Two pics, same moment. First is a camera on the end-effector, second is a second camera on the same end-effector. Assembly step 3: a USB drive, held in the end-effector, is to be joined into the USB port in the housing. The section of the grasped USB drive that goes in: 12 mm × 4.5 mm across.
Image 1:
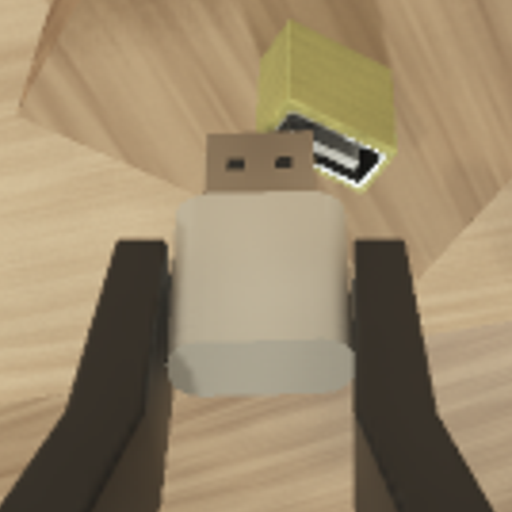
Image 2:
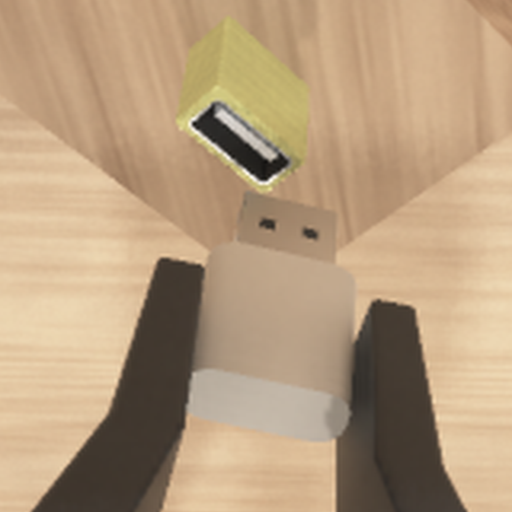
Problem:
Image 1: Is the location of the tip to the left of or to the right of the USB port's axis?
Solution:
left

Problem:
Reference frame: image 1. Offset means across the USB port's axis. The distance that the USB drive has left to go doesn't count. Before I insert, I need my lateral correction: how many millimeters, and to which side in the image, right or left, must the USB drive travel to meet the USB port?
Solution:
8 mm, right

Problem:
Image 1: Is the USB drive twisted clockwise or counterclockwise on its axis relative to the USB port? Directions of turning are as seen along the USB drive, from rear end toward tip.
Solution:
counterclockwise

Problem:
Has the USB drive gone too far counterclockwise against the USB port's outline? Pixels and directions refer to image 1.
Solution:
Yes

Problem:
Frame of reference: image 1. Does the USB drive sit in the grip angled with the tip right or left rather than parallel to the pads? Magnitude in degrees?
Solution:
3 degrees left

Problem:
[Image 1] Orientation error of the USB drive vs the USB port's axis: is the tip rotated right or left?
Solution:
left

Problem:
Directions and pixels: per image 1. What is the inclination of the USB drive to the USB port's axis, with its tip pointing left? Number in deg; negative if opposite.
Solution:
+2

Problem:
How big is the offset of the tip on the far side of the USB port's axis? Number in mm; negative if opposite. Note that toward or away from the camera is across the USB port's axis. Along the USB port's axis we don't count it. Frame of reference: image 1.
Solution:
-5

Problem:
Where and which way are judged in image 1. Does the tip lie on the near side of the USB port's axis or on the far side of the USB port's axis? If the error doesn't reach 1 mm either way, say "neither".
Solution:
near side

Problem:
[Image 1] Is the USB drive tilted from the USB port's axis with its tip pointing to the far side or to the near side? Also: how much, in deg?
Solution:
1 degree to the near side
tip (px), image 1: (260,146)
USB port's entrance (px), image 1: (326,149)
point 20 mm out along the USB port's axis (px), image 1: (326,266)
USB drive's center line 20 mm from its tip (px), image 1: (260,271)
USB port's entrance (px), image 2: (241,143)
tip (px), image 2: (288,213)
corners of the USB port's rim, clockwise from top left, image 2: (189,124), (218,99), (292,162), (263,184)
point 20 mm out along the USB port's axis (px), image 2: (229,247)
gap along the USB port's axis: 6 mm
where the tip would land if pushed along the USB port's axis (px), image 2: (289,186)
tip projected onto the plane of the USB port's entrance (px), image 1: (262,116)

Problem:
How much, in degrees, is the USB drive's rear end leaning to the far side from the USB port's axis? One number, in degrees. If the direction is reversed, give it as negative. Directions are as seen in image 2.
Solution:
-1
